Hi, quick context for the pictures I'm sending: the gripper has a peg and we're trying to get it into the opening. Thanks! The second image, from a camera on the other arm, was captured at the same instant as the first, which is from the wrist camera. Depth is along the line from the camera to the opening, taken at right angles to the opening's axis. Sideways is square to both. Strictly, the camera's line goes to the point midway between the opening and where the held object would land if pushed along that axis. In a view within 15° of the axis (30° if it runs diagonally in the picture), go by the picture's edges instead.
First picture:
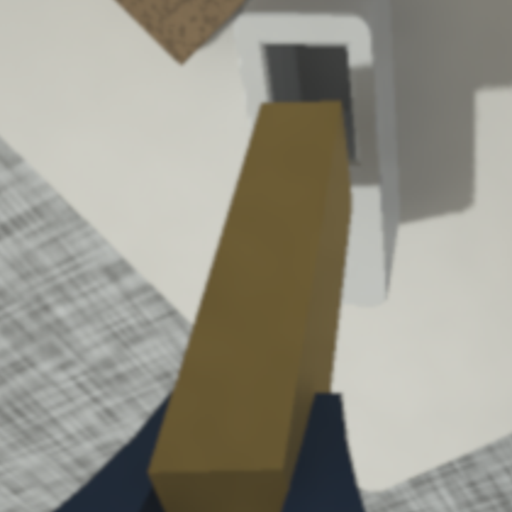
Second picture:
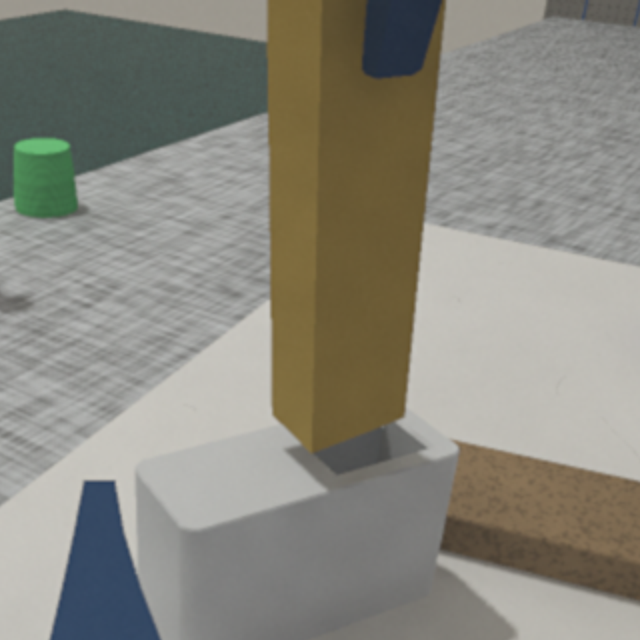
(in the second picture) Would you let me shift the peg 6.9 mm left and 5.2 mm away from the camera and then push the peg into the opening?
No. That move goes the wrong way. Swing the peg's rear end 3° right and 6° away from the camera, pivoting on its leading end. Move the peg 6.9 mm right and 5.2 mm away from the camera. Then slide it straight in.
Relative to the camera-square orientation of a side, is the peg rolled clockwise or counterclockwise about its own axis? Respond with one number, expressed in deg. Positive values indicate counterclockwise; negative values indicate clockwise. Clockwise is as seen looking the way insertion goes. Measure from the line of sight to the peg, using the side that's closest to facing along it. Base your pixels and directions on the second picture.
35
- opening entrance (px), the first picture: (312, 106)
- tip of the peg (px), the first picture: (309, 155)
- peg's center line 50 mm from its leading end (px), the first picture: (283, 284)
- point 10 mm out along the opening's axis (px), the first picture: (305, 121)
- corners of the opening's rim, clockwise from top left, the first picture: (263, 45), (347, 46), (356, 161), (280, 160)
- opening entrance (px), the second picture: (362, 439)
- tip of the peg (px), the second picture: (337, 416)
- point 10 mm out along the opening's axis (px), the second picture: (367, 406)
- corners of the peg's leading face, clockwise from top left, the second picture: (271, 414), (361, 382), (405, 417), (311, 453)
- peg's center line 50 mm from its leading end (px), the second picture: (346, 227)
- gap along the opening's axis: 9.2 mm
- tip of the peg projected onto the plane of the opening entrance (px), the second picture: (334, 447)
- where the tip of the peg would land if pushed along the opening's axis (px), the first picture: (315, 140)
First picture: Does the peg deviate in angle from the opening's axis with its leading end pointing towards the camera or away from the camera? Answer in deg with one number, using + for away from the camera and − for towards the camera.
-4
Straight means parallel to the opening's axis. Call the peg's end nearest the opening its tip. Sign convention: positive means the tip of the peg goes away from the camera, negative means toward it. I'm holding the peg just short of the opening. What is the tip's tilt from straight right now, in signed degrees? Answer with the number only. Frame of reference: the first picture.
-4
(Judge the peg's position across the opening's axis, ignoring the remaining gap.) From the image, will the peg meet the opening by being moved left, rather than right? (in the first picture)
Yes
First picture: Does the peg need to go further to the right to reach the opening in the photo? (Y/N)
N
